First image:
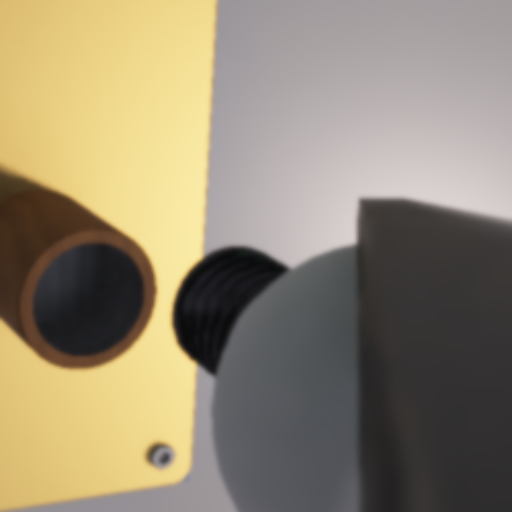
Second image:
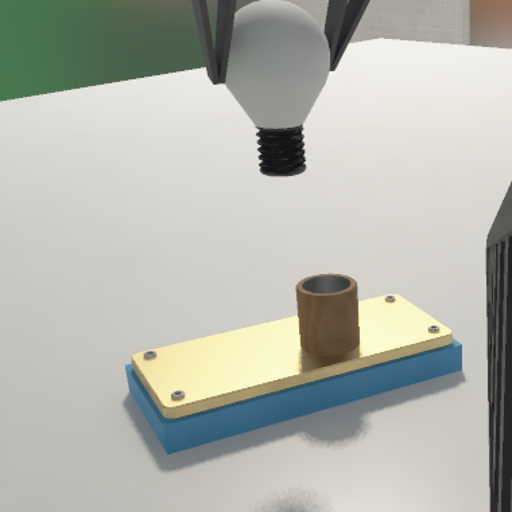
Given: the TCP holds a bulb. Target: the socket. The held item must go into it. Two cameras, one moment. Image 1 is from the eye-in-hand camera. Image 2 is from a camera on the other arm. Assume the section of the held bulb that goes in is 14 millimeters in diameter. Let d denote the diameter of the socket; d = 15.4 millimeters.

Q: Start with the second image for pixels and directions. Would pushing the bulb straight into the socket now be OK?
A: Not yet. Move the bulb 10.5 mm right and 4.2 mm away from the camera. Then guide it straight in.
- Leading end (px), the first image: [228, 305]
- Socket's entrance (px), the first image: [89, 300]
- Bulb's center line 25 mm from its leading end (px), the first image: [348, 389]
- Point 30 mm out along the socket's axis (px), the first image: [189, 380]
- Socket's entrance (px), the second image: [326, 284]
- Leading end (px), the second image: [283, 170]
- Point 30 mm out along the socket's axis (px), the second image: [320, 192]
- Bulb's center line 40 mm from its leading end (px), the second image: [272, 28]
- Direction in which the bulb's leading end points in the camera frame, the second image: [0.01, 0.91, 0.42]
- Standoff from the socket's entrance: 38.2 mm
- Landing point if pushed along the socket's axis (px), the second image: [292, 291]
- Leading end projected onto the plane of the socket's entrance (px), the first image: [92, 214]
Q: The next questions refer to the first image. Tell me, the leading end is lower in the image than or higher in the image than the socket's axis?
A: Higher
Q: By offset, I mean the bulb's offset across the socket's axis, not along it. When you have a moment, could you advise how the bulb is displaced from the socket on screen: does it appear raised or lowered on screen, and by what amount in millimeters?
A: Raised, 11.3 mm
